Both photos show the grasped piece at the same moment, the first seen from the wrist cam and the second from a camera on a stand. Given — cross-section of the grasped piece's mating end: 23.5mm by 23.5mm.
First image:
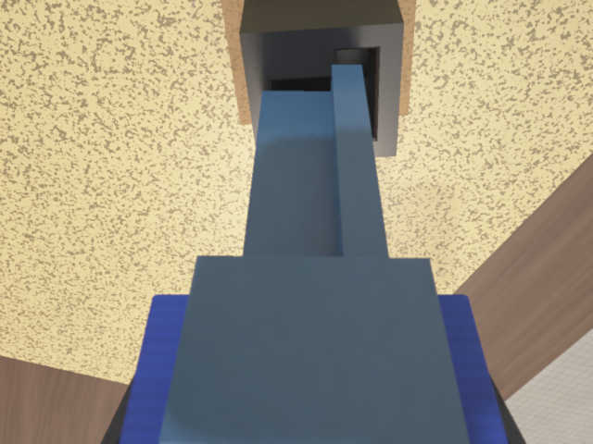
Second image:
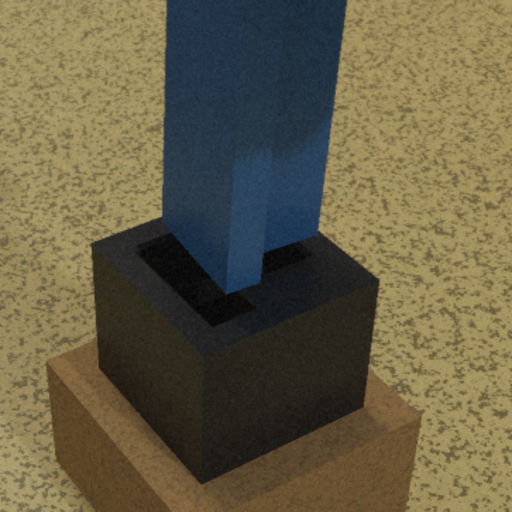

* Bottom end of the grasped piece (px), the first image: [310, 107]
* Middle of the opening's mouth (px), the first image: [324, 100]
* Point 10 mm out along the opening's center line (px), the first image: [325, 122]
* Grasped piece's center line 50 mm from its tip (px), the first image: [310, 246]
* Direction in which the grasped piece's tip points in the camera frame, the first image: [0.02, -0.66, 0.75]
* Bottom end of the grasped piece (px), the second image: [248, 241]
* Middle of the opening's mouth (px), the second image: [232, 261]
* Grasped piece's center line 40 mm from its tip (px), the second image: [264, 44]
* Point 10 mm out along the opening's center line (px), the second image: [233, 216]
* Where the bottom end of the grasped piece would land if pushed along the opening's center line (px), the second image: [248, 255]
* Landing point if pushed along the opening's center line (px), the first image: [310, 100]
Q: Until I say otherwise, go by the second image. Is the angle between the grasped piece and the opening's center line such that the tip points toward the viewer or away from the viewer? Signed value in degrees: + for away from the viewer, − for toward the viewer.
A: 1.2
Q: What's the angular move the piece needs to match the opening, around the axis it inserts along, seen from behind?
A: 3.9 degrees counterclockwise
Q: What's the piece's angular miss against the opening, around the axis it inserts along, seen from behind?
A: 3.9 degrees clockwise
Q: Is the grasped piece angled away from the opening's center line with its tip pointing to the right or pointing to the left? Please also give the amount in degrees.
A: Left, 1.9 degrees
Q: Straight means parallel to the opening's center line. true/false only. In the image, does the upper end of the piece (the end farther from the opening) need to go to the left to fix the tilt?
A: true
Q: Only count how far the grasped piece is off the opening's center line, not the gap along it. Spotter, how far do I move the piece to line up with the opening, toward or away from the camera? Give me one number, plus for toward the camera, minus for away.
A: +1.9 mm
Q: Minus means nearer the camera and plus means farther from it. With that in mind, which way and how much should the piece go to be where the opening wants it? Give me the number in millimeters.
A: -1.9 mm
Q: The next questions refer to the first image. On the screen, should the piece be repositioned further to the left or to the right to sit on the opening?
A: It should be repositioned further to the right.
